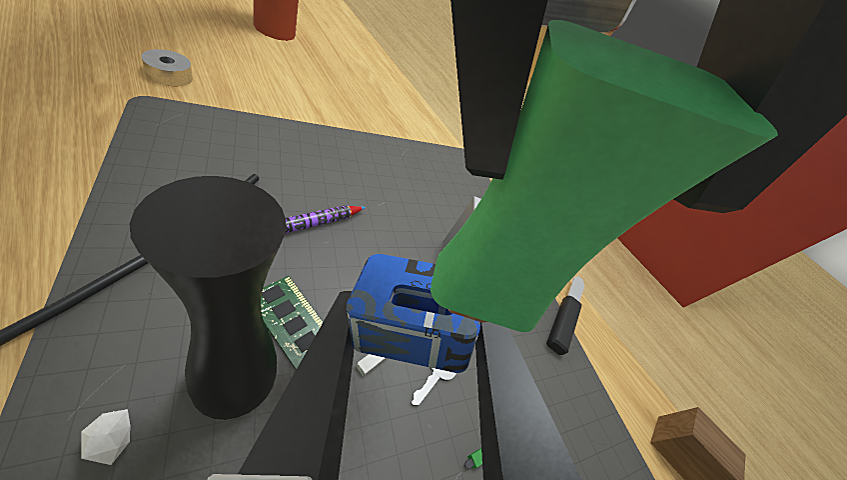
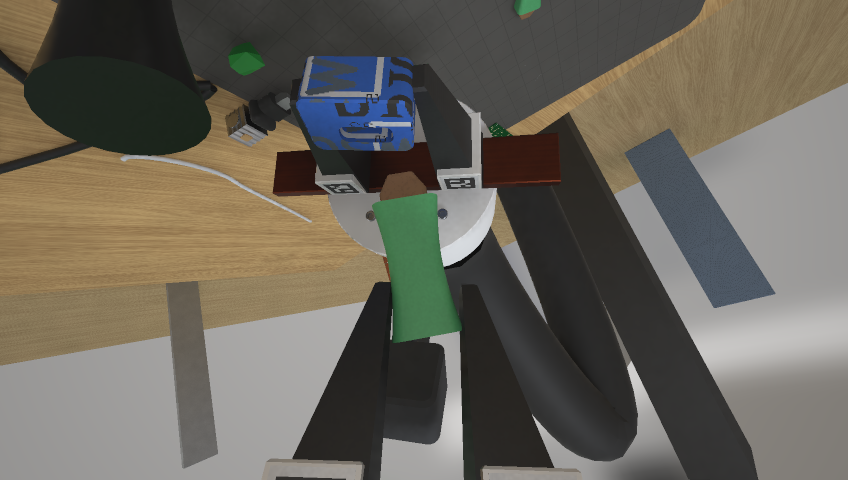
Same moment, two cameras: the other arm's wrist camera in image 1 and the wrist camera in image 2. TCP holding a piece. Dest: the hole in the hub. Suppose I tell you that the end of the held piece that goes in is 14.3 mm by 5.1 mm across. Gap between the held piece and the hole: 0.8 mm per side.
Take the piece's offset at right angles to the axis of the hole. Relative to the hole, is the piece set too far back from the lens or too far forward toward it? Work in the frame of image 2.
Too far back from the lens, 6.0 mm.
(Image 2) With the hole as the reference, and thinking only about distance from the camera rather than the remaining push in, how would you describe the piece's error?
Further from the camera than the target
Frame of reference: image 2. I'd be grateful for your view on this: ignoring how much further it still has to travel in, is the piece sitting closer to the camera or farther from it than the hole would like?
farther
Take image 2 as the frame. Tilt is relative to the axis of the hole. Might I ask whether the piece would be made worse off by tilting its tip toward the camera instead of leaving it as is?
Yes
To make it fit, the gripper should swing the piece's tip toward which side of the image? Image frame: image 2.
Right
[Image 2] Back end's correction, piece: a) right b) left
b
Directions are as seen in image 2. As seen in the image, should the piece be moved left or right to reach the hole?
Left
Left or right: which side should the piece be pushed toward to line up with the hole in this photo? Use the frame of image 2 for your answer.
left
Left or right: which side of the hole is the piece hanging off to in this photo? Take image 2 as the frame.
right
